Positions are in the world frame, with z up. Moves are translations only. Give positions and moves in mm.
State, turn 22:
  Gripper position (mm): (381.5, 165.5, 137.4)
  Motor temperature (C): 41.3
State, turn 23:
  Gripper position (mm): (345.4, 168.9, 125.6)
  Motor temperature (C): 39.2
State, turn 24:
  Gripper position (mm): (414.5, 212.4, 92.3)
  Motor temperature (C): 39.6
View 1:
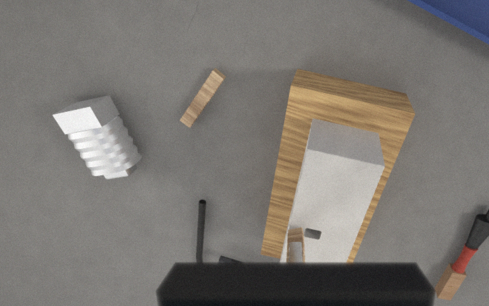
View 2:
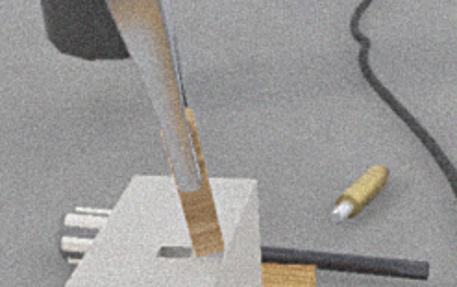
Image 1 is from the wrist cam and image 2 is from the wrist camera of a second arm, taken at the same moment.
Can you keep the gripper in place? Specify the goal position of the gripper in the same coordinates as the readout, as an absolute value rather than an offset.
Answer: (414.5, 212.4, 92.3)
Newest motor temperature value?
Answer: 39.6 C
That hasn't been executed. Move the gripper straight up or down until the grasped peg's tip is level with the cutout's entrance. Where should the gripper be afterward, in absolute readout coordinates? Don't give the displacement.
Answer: (414.5, 212.4, 90.6)
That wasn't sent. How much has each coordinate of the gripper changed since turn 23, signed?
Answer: (69.1, 43.5, -33.3)
